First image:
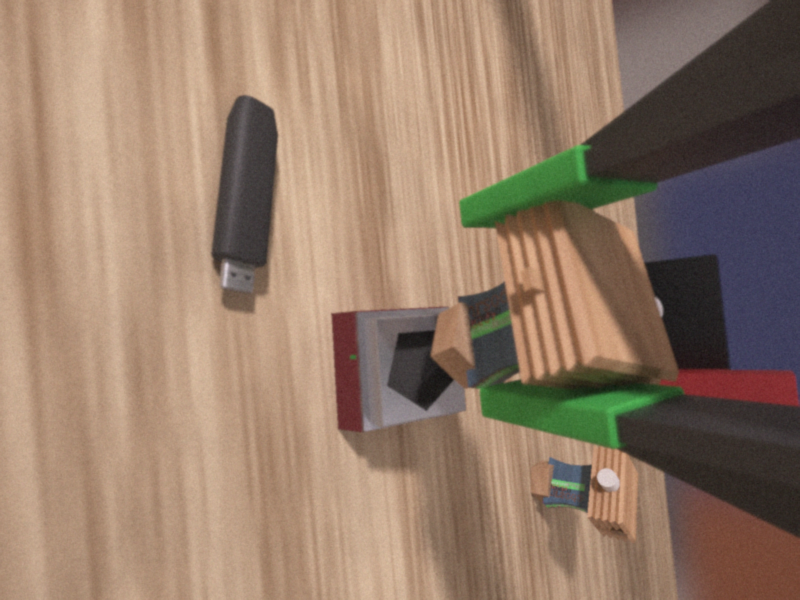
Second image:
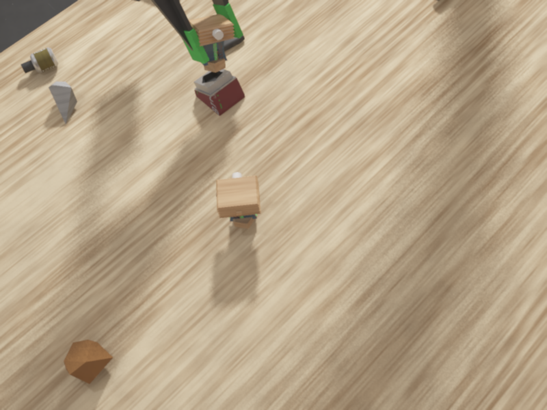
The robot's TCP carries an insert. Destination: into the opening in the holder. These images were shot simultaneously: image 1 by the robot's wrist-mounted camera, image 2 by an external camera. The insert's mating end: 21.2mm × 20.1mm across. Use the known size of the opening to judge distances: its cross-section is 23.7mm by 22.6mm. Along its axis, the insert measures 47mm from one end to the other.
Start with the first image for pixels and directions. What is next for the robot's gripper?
Tilt the insert's back end 18° toward the bottom of the picture and 6° to the near side, pivoting on its tip. Turn it 12° counterclockwise, as seen from its back end. Move the insert 5.5 mm toward the bottom of the picture and 5.6 mm to the near side. Then push it straight in.

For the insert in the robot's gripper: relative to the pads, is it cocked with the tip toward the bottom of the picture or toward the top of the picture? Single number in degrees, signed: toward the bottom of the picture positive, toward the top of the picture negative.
16
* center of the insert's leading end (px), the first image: (458, 349)
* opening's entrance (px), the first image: (423, 366)
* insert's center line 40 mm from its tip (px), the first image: (586, 296)
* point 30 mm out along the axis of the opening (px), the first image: (493, 374)
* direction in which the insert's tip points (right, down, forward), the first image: [-0.57, 0.37, 0.73]
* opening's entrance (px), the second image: (211, 76)
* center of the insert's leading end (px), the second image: (214, 67)
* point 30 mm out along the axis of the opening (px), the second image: (198, 50)
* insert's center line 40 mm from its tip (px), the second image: (210, 28)
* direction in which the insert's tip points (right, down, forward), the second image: [0.04, 0.80, 0.60]
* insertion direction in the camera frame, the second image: [0.35, 0.72, 0.60]
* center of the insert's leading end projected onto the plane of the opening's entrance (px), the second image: (218, 75)
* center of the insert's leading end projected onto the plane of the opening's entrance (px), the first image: (441, 348)
